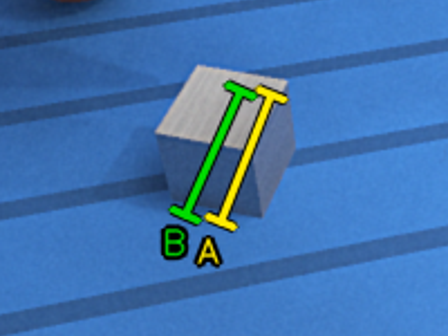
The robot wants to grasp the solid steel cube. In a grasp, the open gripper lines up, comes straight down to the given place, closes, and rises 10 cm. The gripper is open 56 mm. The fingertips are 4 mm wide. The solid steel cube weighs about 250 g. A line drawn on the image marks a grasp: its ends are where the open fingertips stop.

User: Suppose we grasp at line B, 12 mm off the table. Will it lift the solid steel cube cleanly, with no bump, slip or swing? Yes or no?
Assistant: Yes
